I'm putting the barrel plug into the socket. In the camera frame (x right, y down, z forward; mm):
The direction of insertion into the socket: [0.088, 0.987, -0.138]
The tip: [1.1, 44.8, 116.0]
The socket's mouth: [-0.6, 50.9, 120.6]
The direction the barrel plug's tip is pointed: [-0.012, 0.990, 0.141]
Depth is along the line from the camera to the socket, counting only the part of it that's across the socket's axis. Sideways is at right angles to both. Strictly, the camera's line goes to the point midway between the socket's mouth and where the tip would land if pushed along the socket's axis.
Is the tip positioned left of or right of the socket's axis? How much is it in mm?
2 mm right

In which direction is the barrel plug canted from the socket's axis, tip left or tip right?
left

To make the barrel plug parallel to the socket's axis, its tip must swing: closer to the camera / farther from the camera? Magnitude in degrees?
16° closer

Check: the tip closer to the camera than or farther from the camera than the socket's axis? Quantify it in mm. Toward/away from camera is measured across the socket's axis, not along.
5 mm closer
